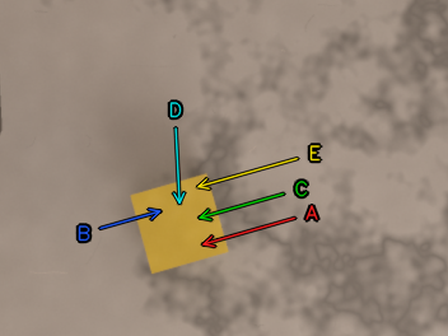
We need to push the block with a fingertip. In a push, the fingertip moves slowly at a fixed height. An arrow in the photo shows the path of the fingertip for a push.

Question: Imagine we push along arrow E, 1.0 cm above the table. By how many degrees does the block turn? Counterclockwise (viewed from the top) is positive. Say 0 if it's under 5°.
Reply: 6
